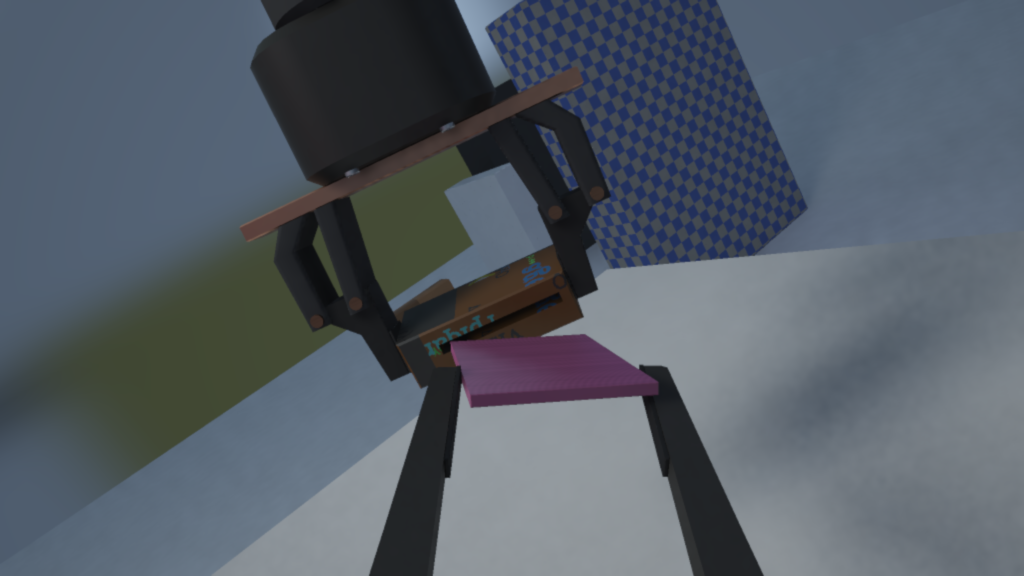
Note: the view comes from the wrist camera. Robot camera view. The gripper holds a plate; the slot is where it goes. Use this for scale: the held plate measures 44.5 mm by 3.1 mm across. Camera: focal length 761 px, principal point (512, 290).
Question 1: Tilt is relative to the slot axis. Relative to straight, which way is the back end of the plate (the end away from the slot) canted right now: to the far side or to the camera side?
Camera side
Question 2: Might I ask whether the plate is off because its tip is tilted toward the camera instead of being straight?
No
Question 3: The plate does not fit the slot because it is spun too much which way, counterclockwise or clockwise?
clockwise
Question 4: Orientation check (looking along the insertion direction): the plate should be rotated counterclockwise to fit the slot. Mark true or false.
True
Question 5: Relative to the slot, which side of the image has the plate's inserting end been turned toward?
Left
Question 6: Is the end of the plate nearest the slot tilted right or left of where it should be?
left
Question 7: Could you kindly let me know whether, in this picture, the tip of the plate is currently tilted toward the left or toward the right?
The tip is tilted toward the left.
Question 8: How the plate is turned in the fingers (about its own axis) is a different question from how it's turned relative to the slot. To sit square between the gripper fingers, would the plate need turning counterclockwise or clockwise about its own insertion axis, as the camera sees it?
Clockwise
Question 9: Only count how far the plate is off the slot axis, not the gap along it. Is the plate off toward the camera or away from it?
away
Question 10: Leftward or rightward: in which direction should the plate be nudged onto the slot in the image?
Leftward
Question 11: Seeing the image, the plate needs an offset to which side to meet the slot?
The left
